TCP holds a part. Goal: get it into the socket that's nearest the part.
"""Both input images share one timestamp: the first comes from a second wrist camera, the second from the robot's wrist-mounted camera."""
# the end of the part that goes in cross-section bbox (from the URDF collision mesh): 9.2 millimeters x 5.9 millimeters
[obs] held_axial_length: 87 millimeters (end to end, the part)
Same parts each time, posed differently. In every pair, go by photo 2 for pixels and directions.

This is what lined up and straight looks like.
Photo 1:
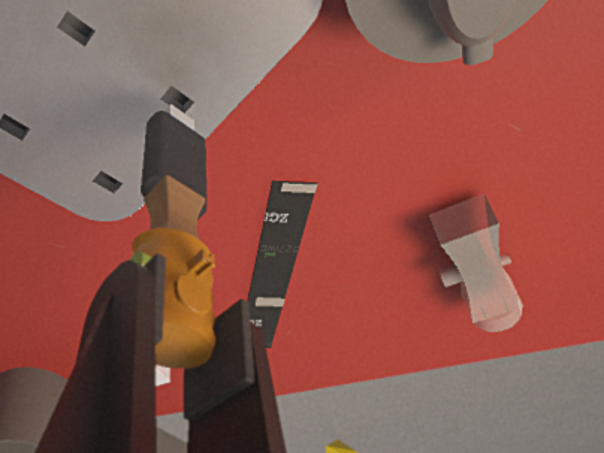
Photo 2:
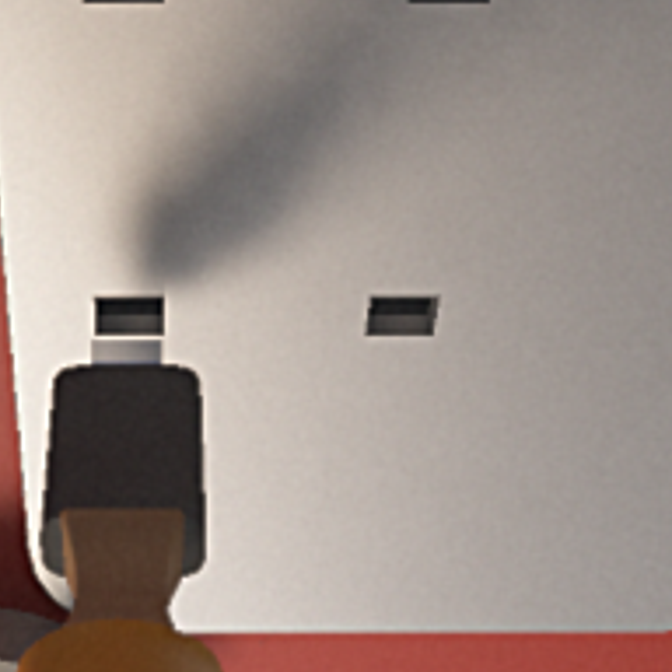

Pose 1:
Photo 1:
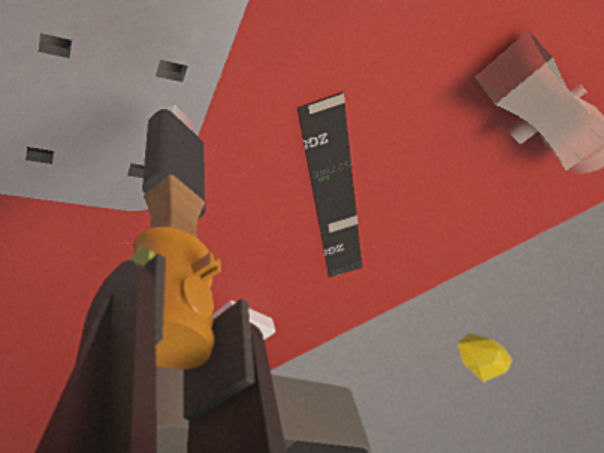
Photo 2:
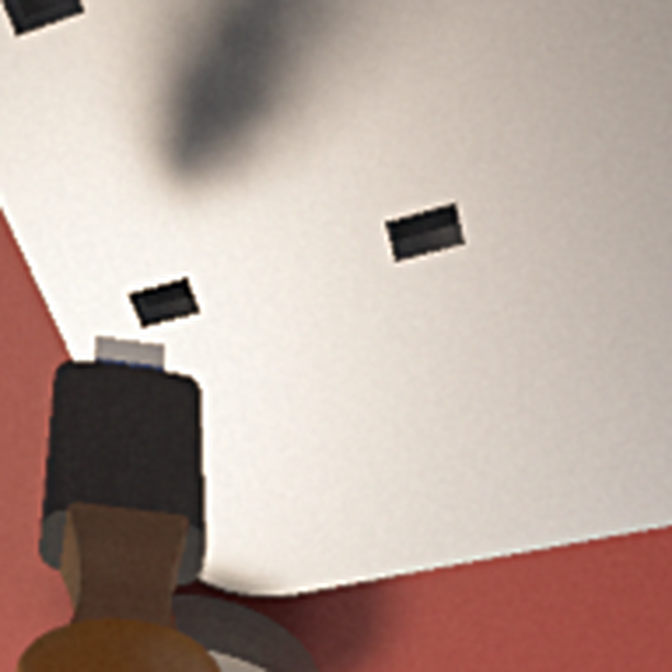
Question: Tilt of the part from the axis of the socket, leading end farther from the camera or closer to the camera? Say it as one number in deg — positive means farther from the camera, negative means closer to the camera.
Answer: 4

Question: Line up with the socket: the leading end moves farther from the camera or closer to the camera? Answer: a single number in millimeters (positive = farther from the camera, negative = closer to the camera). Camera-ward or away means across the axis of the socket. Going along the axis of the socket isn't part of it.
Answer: 3
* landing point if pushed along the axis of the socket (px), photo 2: (148, 276)
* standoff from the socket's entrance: 19 mm

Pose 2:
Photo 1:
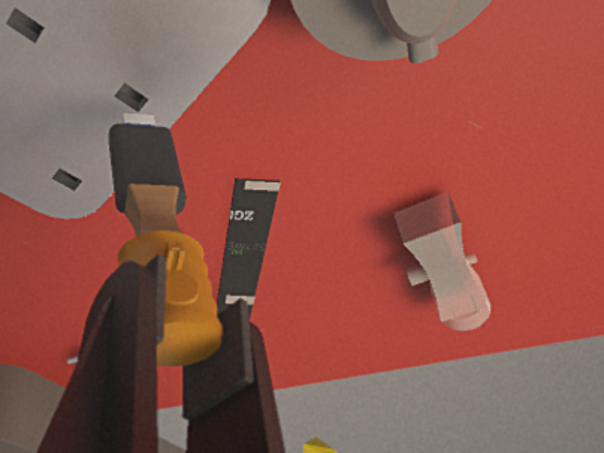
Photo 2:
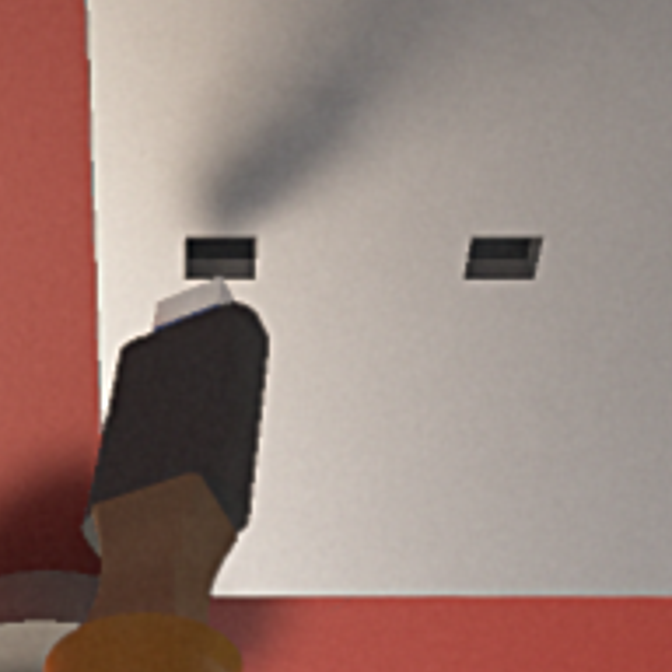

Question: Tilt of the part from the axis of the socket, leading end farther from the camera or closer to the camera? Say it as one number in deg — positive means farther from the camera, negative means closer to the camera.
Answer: -6

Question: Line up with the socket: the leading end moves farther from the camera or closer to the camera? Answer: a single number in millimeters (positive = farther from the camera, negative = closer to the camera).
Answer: 0
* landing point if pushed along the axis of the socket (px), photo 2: (198, 261)
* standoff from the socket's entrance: 11 mm

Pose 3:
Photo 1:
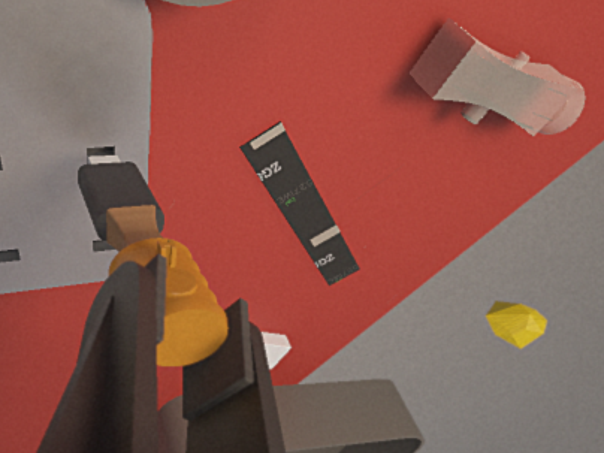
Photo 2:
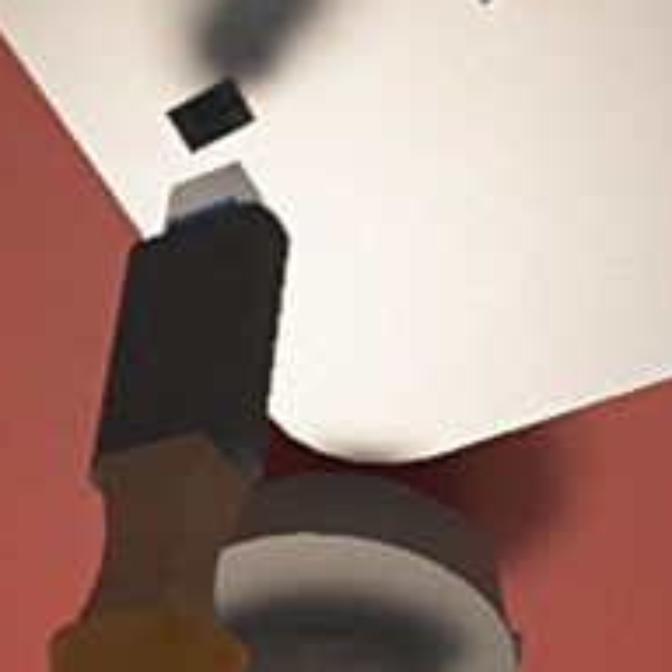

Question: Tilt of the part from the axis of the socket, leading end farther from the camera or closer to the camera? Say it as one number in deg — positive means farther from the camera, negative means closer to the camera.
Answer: -10

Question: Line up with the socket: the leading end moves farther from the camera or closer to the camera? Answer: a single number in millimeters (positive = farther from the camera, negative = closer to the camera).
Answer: -2
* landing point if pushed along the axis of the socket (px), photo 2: (232, 138)
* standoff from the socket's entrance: 10 mm
